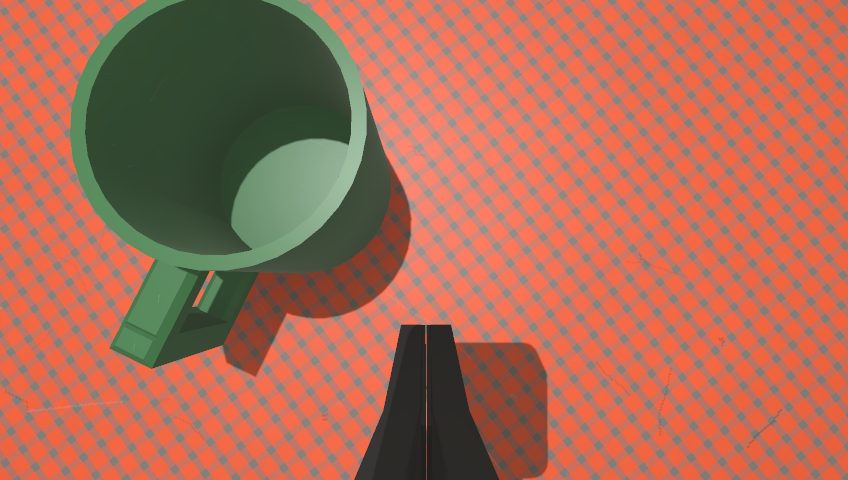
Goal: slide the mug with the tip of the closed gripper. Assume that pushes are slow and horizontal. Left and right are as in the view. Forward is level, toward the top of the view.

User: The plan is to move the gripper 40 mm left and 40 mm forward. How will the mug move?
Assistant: It slides along with almost no turn.
